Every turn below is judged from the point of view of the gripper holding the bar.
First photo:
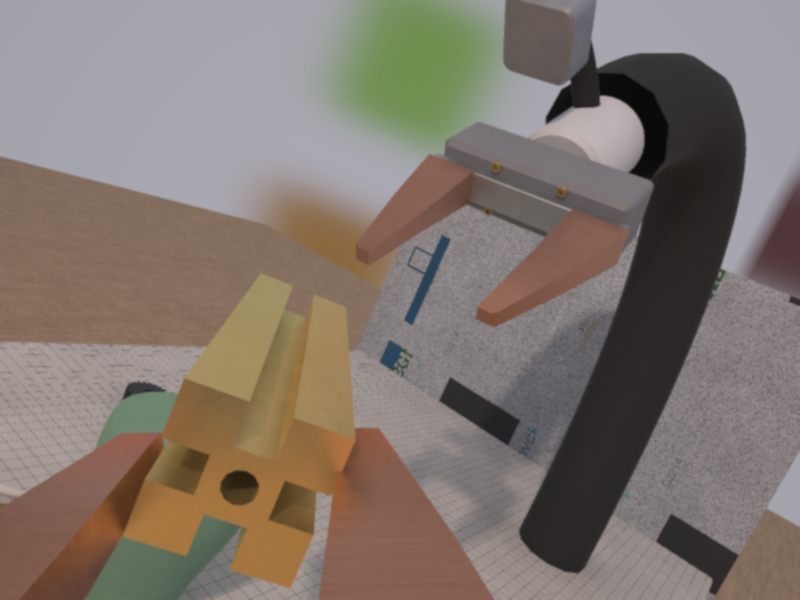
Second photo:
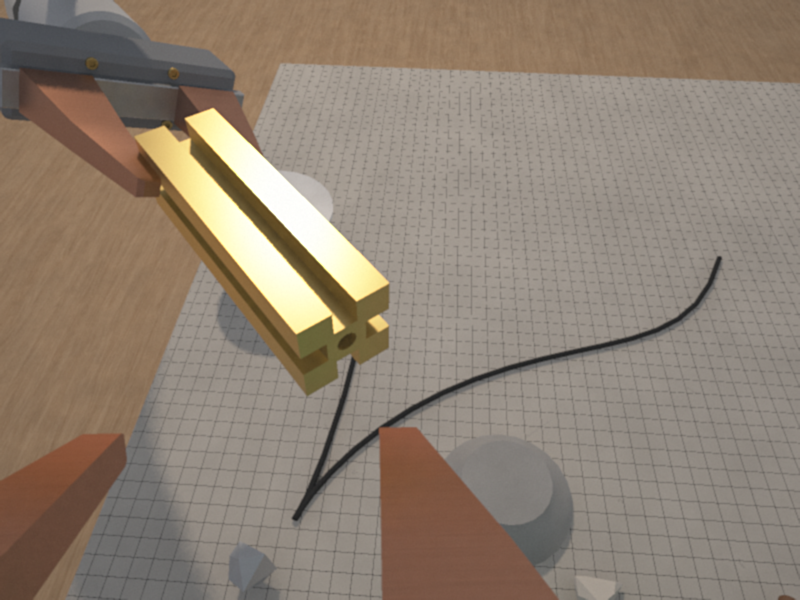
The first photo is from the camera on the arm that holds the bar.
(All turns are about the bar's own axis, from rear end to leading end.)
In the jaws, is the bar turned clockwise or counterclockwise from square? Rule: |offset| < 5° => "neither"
clockwise

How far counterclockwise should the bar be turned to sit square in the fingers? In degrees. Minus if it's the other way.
23.8

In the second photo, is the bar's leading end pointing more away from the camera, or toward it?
toward
